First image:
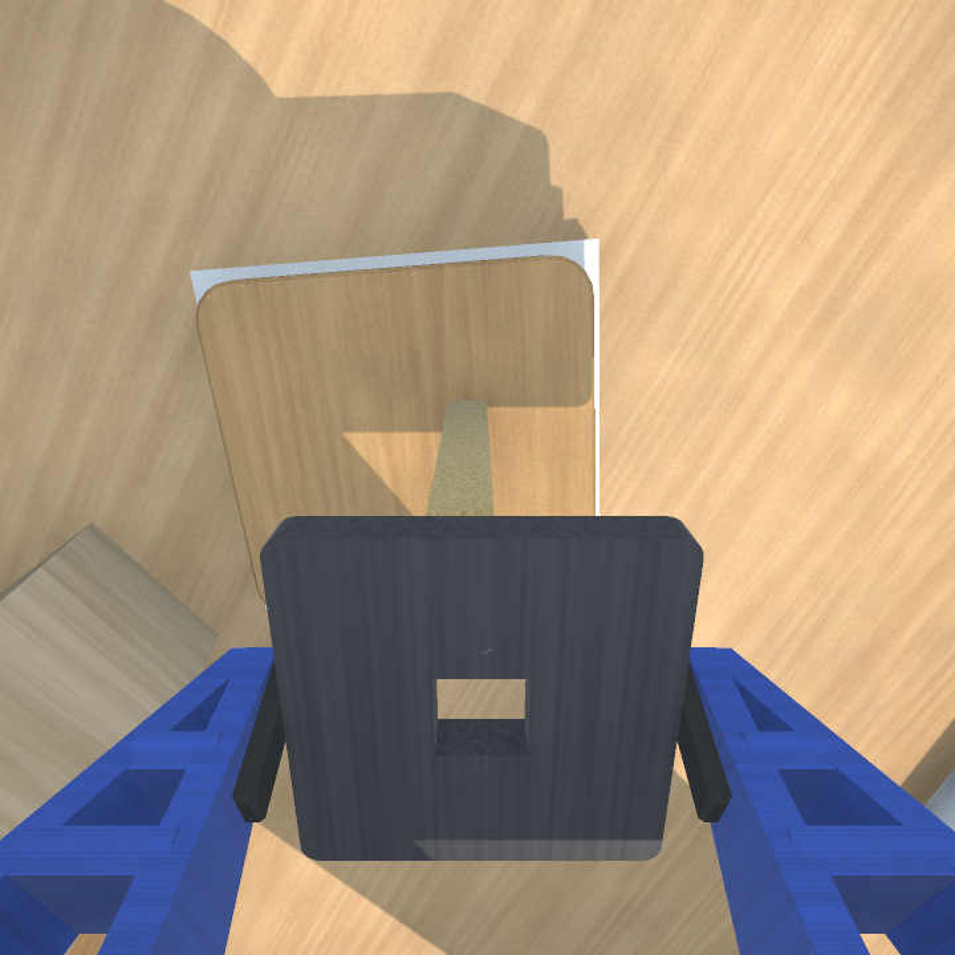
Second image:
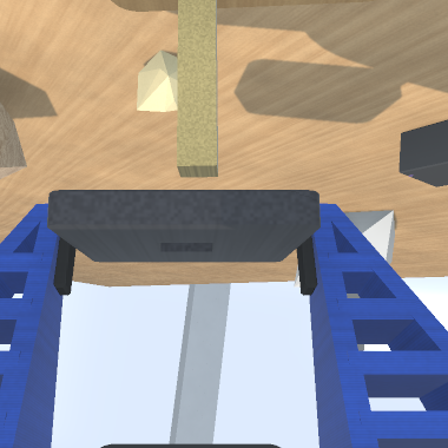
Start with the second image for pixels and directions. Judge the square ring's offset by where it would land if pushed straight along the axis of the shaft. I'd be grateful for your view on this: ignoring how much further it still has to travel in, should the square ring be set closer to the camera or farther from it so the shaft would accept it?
farther

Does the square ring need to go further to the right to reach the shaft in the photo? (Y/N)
Y
